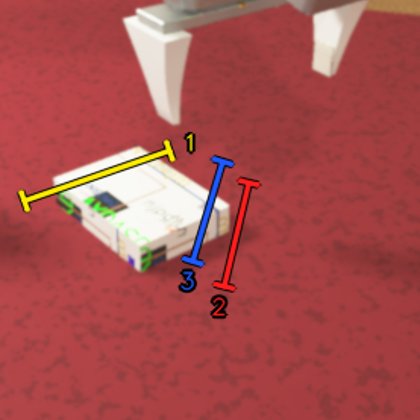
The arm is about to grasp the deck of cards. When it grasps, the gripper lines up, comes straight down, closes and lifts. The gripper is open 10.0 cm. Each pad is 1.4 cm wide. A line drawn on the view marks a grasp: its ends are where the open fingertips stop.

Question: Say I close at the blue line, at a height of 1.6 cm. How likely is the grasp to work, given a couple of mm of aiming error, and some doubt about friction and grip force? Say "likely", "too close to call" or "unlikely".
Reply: unlikely
